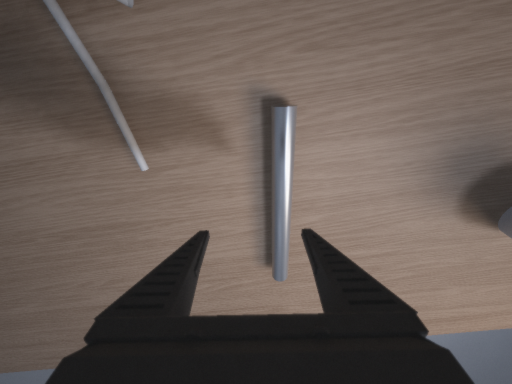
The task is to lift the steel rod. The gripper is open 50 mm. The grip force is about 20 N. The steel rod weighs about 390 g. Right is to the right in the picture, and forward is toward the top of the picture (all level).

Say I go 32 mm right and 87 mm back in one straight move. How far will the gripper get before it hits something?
All the way
